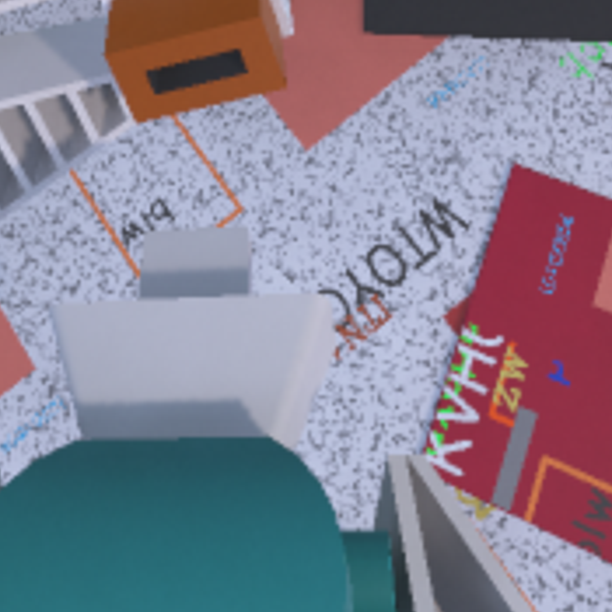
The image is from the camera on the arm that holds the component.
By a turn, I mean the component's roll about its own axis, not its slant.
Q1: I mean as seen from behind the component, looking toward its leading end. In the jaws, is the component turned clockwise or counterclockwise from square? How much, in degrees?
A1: counterclockwise, 9°
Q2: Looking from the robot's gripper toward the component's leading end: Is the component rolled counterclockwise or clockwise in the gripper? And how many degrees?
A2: counterclockwise, 9°
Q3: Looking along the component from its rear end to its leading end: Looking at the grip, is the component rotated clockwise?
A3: no
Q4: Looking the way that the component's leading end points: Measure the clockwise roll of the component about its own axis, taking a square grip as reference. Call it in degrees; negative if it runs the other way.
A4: -9
